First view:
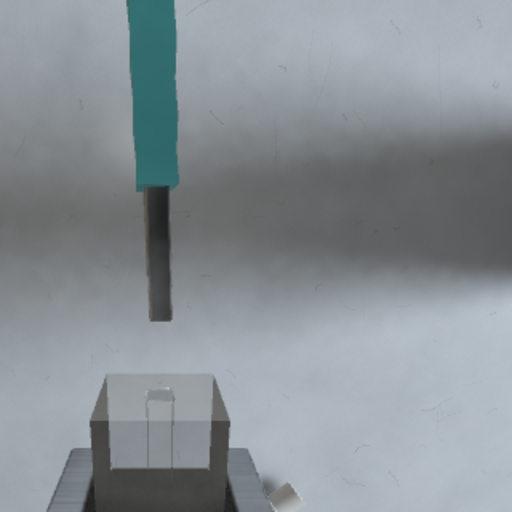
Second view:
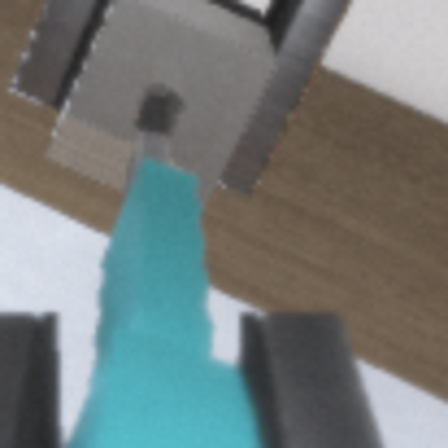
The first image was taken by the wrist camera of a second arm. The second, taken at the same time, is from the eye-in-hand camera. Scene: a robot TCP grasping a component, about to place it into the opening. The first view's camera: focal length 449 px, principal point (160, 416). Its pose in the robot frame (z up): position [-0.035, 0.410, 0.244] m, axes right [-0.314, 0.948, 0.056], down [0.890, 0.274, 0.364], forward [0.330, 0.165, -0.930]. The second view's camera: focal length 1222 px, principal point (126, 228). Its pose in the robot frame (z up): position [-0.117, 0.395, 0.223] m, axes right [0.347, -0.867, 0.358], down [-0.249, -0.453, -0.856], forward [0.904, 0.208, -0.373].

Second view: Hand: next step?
Turn the component 3° clockwise, as seen from its tail end. Shift the component 0.001 m right and 0.001 m towards the camera. Then slide it straight in.
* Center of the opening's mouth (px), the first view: (159, 394)
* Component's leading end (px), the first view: (160, 318)
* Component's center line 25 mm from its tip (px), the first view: (151, 48)
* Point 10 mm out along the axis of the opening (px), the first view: (159, 308)
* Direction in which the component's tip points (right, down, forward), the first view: [0.04, 0.93, 0.38]
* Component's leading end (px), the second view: (148, 156)
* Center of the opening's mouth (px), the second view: (159, 111)
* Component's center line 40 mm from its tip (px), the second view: (148, 427)
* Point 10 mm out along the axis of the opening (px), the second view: (156, 146)
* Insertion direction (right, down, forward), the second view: [0.04, -0.35, 0.93]
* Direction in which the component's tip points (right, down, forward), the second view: [0.02, -0.38, 0.92]
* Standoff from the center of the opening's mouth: 0.009 m
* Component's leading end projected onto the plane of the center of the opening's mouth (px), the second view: (151, 126)
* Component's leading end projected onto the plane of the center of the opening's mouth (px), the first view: (160, 390)
